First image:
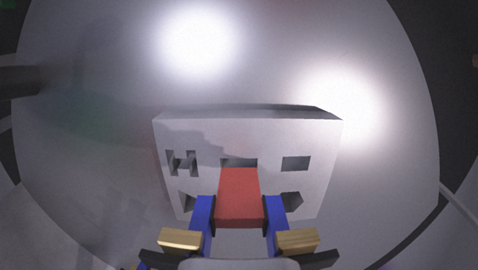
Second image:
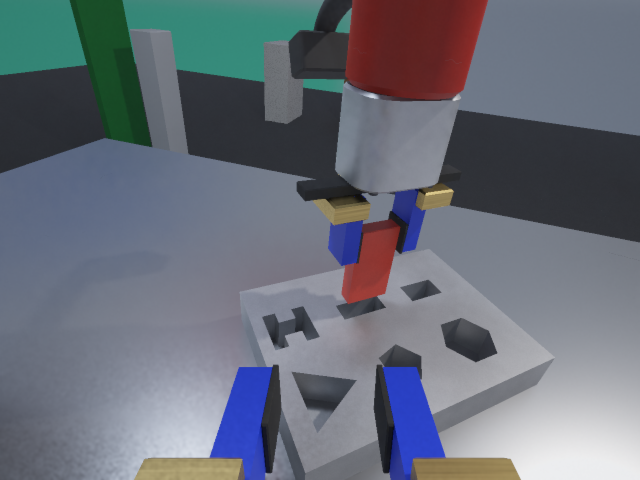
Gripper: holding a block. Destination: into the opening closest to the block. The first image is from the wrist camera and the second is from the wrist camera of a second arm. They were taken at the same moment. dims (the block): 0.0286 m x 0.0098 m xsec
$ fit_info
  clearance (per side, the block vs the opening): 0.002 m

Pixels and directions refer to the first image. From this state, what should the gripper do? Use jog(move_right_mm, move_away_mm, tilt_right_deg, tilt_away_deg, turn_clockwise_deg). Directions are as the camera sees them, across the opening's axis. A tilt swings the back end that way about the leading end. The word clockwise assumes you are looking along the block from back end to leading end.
jog(0.0, 0.0, 0, 0, 0)

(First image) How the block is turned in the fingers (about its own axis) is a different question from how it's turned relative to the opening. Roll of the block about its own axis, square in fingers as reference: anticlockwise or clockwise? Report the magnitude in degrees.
0°
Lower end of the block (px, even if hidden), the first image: (239, 172)
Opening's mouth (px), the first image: (239, 165)
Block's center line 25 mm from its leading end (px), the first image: (239, 192)
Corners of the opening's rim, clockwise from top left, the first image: (220, 158), (257, 158), (257, 171), (220, 171)
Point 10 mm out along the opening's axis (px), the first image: (239, 171)
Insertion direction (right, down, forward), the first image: [0.00, -0.38, 0.92]
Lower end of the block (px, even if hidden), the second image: (363, 294)
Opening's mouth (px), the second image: (361, 306)
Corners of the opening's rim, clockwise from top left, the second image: (335, 305), (375, 294), (386, 307), (344, 319)
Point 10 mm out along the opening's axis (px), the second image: (363, 295)
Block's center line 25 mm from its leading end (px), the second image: (368, 265)
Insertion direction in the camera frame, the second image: [-0.08, 0.83, 0.55]
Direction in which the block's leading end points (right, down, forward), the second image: [-0.08, 0.83, 0.55]
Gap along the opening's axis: 11.3 mm
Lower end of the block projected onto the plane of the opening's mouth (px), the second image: (361, 306)
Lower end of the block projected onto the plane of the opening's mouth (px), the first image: (239, 165)
